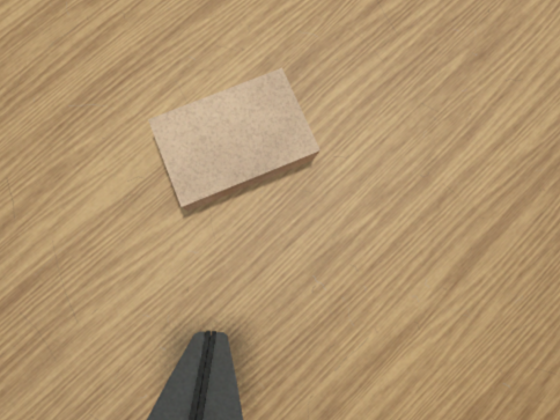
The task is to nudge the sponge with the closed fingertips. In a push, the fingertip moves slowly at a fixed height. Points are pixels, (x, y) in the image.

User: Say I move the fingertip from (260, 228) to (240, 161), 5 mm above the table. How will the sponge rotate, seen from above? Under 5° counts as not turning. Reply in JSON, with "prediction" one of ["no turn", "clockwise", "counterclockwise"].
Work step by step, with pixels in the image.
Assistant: In the image, it goes mostly up.
The center of mass is at (234, 140).
The push's line passes through the center of mass.
Pushing up, through the center of mass, slides it with almost no turn.
Answer: {"prediction": "no turn"}
